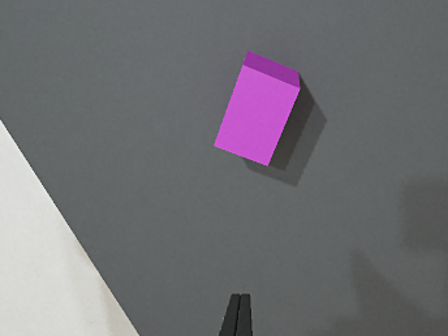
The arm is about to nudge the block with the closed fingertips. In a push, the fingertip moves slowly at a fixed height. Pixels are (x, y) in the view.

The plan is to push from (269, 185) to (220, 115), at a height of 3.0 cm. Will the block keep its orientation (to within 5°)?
No
